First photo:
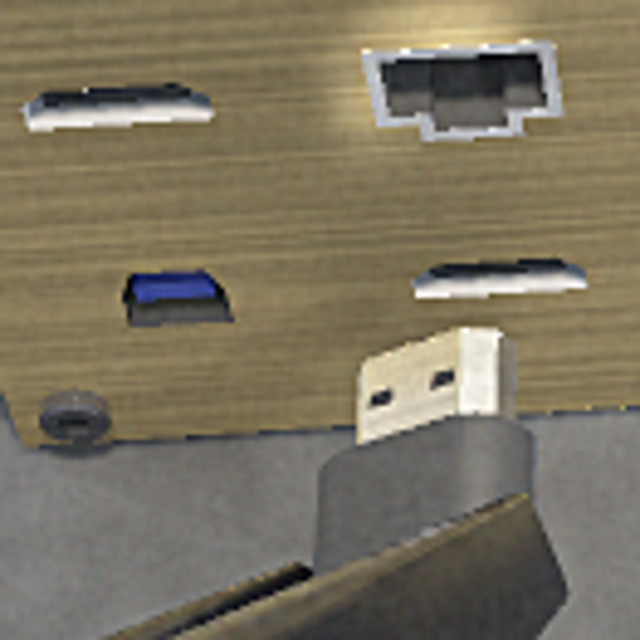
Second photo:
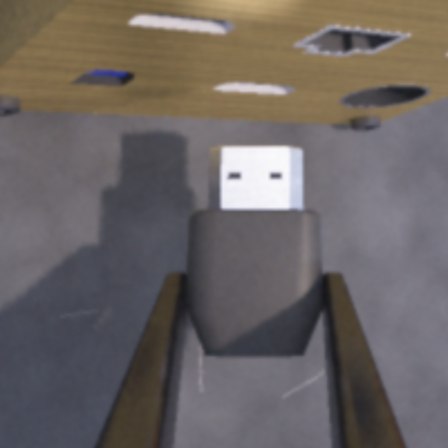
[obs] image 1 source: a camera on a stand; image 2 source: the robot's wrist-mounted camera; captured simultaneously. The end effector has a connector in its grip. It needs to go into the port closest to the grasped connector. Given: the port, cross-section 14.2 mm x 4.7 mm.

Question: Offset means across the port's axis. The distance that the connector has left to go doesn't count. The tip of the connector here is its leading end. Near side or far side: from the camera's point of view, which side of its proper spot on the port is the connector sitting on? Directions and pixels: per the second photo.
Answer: Near side
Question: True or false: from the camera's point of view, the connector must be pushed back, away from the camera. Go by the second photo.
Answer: True
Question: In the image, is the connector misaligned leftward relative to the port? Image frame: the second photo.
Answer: Yes
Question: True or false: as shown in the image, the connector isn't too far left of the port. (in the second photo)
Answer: False
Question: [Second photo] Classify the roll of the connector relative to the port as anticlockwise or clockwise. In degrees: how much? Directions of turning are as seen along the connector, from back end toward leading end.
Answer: anticlockwise, 31°
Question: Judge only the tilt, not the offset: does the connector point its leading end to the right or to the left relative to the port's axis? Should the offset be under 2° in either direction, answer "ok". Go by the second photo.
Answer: right
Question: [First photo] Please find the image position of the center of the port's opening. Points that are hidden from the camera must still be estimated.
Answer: (499, 277)
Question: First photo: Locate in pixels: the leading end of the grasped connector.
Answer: (431, 353)
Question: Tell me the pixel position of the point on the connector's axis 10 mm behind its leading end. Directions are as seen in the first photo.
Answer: (426, 463)
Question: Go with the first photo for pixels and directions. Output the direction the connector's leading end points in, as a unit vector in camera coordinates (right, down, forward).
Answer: [-0.03, -0.92, 0.39]
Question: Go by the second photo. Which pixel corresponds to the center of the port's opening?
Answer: (257, 88)
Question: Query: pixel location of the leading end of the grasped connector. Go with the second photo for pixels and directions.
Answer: (255, 148)
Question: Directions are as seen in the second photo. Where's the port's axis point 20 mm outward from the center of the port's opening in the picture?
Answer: (268, 216)
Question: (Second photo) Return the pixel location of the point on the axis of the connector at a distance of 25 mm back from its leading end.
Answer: (254, 334)
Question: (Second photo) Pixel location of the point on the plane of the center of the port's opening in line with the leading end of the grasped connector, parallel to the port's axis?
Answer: (250, 76)
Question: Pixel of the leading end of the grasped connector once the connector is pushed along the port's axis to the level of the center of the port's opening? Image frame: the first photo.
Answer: (427, 238)
